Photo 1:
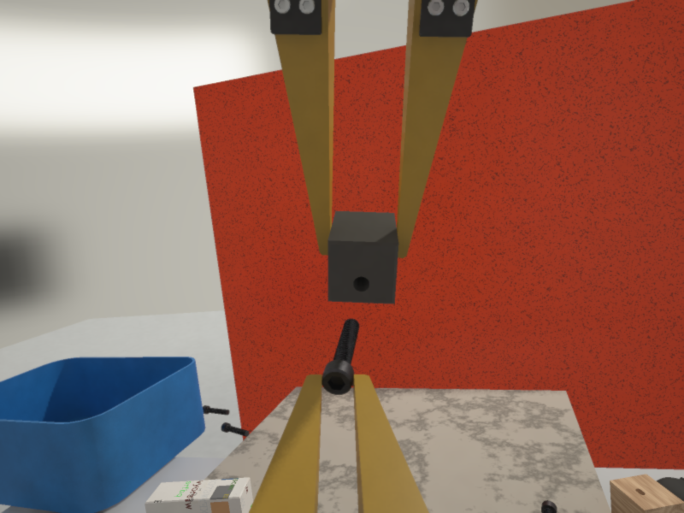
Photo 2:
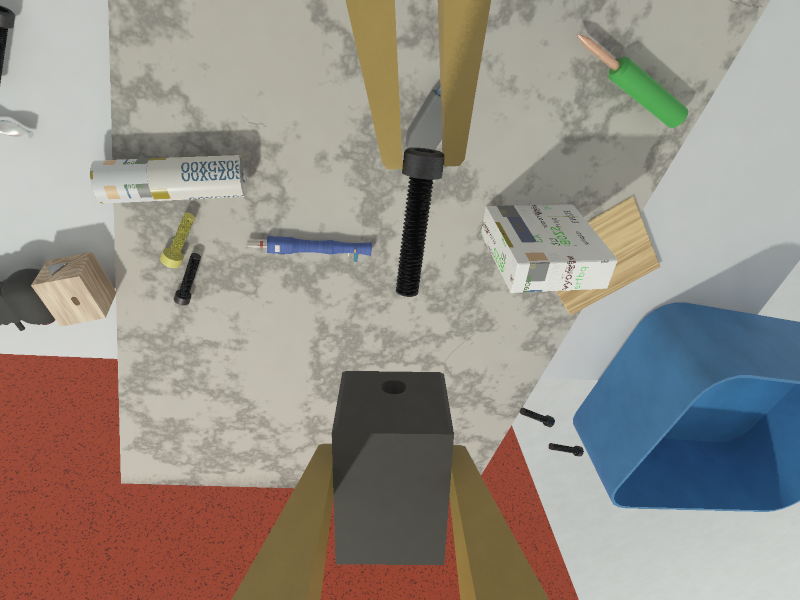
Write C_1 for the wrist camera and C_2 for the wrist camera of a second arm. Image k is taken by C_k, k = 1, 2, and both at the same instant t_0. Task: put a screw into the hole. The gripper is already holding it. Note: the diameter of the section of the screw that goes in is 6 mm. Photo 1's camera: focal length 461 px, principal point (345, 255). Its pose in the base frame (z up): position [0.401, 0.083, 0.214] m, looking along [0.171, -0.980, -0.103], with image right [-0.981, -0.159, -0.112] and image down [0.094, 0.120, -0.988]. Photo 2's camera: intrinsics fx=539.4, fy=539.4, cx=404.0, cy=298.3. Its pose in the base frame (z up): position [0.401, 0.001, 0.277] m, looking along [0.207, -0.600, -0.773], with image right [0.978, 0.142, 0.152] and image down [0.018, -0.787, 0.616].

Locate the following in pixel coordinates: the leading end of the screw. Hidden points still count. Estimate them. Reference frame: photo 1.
(351, 325)
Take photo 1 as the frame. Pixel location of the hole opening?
(361, 284)
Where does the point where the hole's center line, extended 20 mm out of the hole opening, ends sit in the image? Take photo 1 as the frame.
(360, 307)
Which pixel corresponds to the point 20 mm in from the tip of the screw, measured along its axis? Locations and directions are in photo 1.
(343, 355)
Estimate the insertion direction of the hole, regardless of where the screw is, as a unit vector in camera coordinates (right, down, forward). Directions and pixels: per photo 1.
[0.05, -0.38, 0.92]
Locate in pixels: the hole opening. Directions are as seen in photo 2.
(393, 387)
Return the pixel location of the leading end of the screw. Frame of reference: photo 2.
(406, 292)
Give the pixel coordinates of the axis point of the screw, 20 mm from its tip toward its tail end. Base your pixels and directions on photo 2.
(416, 215)
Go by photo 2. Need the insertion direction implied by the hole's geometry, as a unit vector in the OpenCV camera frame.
[-0.03, 0.92, 0.38]
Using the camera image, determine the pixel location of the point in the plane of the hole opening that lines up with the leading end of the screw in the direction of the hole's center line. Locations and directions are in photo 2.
(404, 377)
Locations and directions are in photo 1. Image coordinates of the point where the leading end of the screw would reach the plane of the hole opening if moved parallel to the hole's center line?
(354, 294)
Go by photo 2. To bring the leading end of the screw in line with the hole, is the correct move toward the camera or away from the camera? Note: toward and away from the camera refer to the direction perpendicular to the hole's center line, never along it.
toward
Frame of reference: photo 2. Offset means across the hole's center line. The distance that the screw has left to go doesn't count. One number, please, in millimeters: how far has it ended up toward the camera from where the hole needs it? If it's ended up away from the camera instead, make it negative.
-4.9 mm
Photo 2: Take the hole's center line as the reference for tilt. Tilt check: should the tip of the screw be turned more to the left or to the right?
right
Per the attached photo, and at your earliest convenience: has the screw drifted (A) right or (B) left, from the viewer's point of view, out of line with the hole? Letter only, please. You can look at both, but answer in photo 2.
A
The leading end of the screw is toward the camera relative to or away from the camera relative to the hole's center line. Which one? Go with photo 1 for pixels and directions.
away
